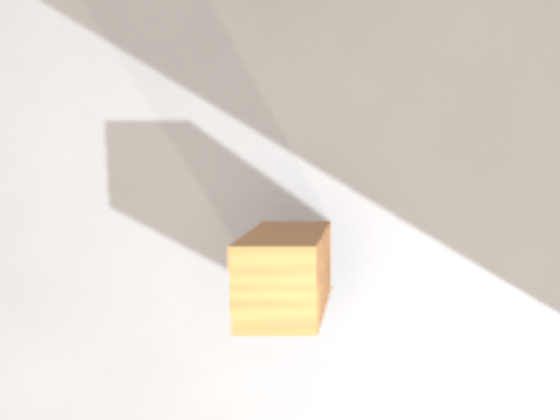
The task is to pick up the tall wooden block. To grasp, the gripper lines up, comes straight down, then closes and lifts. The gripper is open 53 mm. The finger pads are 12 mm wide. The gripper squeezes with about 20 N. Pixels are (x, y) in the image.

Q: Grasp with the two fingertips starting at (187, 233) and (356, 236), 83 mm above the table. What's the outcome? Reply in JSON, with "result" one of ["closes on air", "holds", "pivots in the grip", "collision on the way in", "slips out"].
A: {"result": "holds"}
